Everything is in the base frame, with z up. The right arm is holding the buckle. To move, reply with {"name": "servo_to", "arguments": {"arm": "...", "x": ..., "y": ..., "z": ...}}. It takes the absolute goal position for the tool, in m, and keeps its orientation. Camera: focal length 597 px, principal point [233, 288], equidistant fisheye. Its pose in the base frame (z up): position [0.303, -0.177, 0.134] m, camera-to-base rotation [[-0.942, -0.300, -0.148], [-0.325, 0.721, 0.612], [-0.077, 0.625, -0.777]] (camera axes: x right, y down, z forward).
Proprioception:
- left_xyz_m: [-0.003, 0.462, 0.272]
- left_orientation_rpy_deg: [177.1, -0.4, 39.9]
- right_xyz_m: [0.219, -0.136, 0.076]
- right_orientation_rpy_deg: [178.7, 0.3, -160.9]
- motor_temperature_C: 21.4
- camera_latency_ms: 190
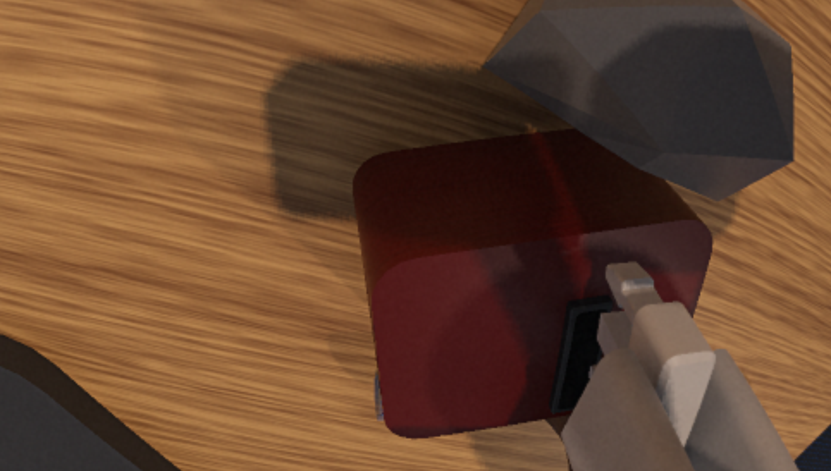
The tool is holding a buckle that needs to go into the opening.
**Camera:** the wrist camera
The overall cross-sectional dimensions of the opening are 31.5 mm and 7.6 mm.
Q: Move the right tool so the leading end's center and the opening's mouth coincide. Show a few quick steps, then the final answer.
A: Now at [0.219, -0.136, 0.076]
Move by [-0.009, 0.016, -0.007]
x: 0.219 - 0.009 = 0.210
y: -0.136 + 0.016 = -0.120
z: 0.076 - 0.007 = 0.069
Answer: {"name": "servo_to", "arguments": {"arm": "right", "x": 0.210, "y": -0.120, "z": 0.069}}
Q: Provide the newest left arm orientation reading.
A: [177.1, -0.4, 39.9]
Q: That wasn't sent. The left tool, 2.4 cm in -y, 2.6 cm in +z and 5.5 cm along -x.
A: {"name": "servo_to", "arguments": {"arm": "left", "x": -0.058, "y": 0.438, "z": 0.298}}
